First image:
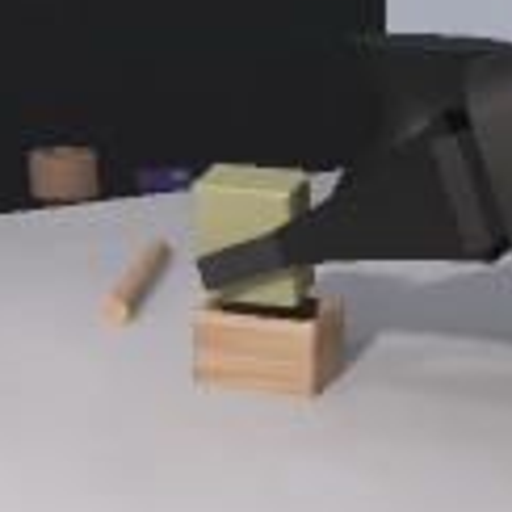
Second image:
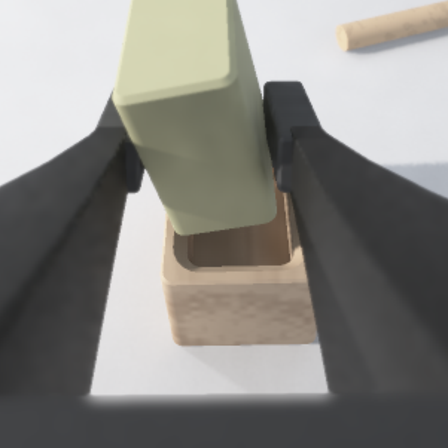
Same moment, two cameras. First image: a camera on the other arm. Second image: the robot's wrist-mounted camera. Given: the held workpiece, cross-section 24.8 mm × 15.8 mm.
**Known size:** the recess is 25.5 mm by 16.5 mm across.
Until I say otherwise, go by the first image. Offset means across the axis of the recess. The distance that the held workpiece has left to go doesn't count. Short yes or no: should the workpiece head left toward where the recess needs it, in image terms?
No
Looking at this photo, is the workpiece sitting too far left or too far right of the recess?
It's sitting too far left.
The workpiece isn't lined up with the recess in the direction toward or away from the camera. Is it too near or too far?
Too near
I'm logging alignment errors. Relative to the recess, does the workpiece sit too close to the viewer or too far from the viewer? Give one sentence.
It sits too close to the viewer.
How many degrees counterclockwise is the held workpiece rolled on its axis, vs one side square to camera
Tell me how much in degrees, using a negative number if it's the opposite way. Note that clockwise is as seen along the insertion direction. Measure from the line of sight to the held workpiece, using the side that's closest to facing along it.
-23
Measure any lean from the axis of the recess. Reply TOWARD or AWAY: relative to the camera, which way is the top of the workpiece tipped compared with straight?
TOWARD
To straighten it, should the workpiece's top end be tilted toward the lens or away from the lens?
Away from the lens, 10 degrees.
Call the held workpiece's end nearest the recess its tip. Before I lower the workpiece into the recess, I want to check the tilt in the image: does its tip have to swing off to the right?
No
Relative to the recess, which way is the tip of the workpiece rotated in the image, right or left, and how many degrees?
Right, 4 degrees
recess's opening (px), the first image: (269,305)
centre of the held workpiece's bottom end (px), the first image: (259,291)
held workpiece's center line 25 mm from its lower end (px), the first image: (251,195)
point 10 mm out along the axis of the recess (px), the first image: (268,265)
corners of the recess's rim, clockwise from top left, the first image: (208,307), (235,291), (328,302), (305,319)
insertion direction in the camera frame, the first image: [-0.04, 0.92, 0.40]
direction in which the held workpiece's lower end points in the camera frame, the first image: [0.01, 0.83, 0.55]
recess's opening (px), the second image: (238,187)
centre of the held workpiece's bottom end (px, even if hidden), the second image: (224,165)
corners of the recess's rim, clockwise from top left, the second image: (192,131), (281,129), (296,257), (185,259)
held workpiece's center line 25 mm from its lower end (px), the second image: (184,52)
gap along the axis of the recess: 3.9 mm
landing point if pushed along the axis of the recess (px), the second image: (225,180)
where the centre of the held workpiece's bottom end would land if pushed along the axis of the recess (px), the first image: (260,306)
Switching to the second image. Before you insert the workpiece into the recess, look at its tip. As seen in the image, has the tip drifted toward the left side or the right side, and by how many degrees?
The right side, 10 degrees
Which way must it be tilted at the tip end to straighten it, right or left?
left
